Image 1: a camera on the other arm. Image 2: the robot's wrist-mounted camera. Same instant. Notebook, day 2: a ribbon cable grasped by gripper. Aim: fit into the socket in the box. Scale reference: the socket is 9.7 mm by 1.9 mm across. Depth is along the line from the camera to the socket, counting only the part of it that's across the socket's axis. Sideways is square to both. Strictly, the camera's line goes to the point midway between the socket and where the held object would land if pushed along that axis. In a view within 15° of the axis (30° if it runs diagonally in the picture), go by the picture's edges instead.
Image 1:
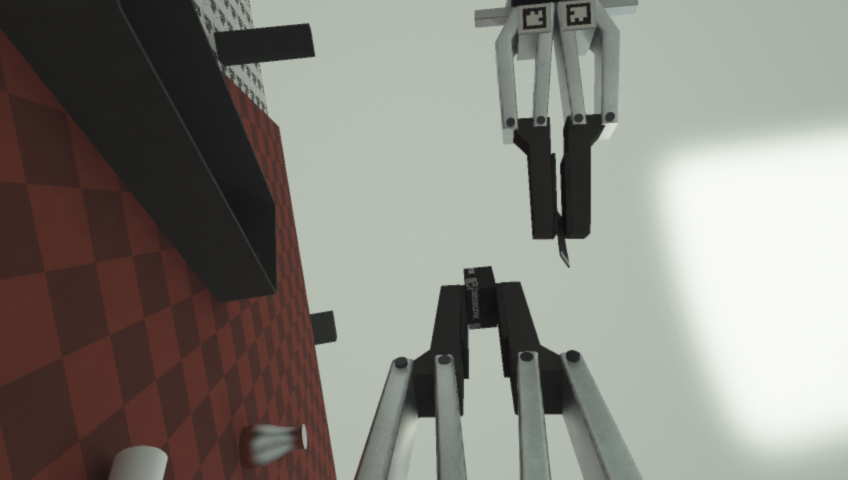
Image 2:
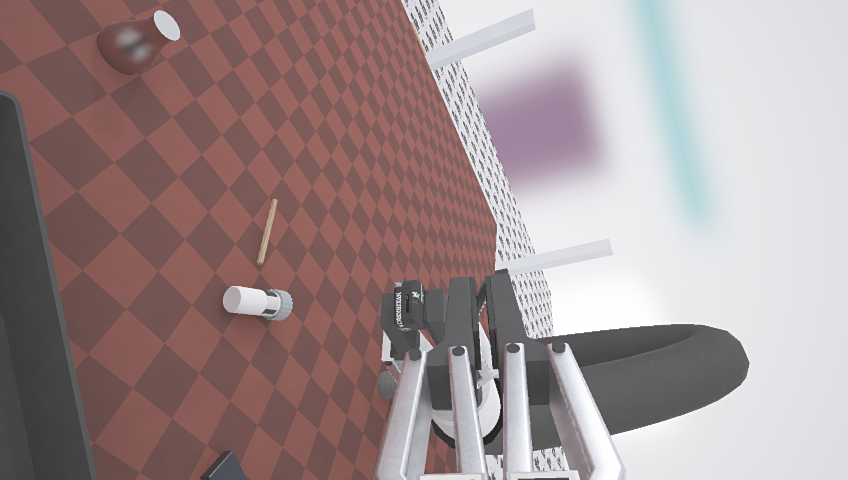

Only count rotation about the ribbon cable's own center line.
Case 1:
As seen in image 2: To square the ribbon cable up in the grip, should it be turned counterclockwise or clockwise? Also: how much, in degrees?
31 degrees counterclockwise
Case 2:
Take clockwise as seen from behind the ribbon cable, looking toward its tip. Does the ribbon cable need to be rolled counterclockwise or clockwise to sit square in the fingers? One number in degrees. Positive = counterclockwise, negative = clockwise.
31
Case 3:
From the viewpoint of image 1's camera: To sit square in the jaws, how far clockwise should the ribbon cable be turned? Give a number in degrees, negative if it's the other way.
31
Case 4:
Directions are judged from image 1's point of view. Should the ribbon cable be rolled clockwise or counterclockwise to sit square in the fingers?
clockwise
